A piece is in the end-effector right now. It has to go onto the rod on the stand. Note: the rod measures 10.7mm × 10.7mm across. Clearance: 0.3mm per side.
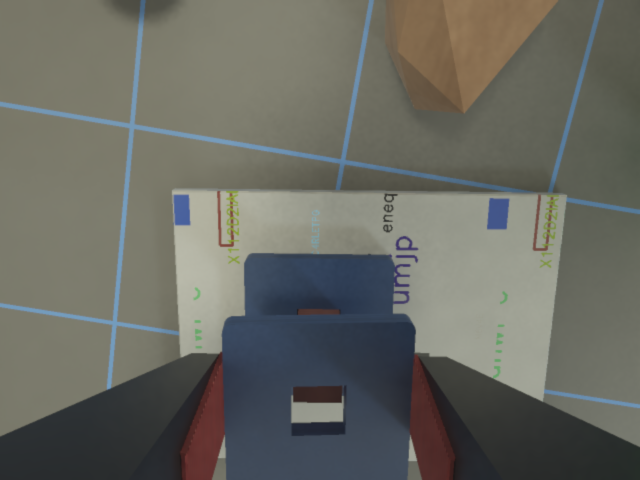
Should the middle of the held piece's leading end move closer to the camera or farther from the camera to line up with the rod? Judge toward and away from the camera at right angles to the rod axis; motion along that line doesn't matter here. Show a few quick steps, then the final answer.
Leading end at (317, 398), rod at (317, 380)
Gap along the axis ≈ 1.6 mm
Pushed straight on, it lands at (317, 394)
Its miss has a component of 14.2 px farther from the camera
Scale that way ≈ 4.17 px/mm
Offset = 14.2 / 4.17 = 3.4 mm
So: closer

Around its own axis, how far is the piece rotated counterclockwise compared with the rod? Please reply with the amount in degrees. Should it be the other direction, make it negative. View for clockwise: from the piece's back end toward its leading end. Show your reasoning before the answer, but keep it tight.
Across its leading end, its midline runs from (226, 400) to (406, 396)
Matched to the rod, that would run from (226, 400) to (406, 396)
So it's rolled about 0°
So: 0

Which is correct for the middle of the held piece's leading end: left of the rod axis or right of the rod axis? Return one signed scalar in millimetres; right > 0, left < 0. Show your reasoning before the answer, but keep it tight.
Leading end at (317, 398), rod at (317, 380)
Gap along the axis ≈ 1.6 mm
Pushed straight on, it lands at (317, 394)
Its miss has a component of 0.2 px left
Scale that way ≈ 4.6 px/mm
Offset = 0.2 / 4.6 = 0.0 mm
So: 0.0

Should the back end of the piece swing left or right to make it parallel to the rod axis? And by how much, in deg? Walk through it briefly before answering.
Leading end at (317, 398)
10 mm back along its center line: (320, 425)
If it were straight, that would be at (316, 424)
The difference has a component of 3.7 px right
At about 5.04 px/mm, that's 3.7 / 5.04 = 0.7 mm
Its back end leans asin(0.7 / 10) = 4° that way, so its leading end points left
So: 4° left

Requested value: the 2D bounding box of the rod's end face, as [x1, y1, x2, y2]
[293, 357, 343, 403]

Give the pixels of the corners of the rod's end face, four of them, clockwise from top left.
(293, 357), (343, 358), (342, 403), (293, 402)

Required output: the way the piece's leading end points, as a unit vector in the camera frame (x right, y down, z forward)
[-0.06, -0.24, 0.97]

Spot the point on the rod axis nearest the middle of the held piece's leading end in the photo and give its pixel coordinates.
(317, 384)
